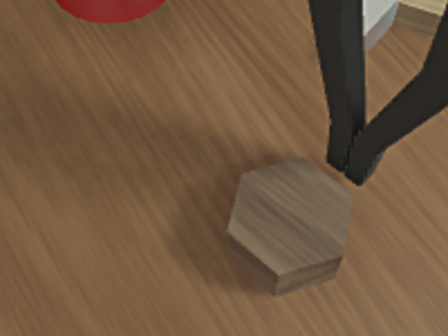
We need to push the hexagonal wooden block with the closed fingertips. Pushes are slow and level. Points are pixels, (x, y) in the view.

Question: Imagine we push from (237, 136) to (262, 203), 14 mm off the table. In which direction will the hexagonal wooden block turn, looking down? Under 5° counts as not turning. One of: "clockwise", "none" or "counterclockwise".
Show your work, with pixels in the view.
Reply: In the view, it goes mostly down.
The center of mass is at (288, 227).
The push's line passes left of the center of mass.
Pushing down, left of the center of mass, turns it counterclockwise.
Answer: counterclockwise
